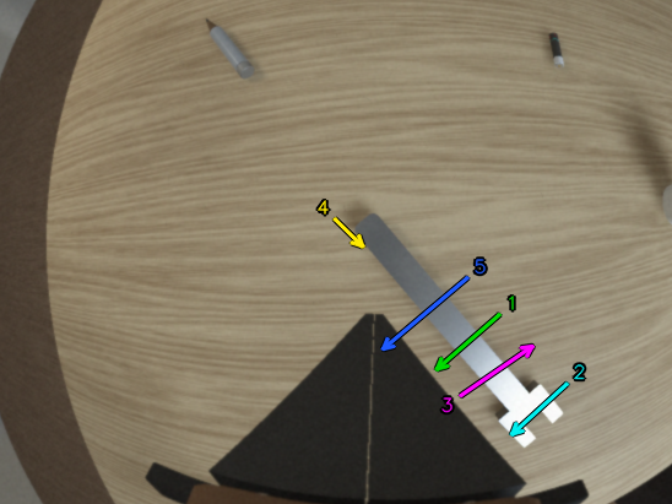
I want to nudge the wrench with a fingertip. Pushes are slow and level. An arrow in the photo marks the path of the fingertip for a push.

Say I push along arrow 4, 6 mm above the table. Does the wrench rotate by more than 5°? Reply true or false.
false
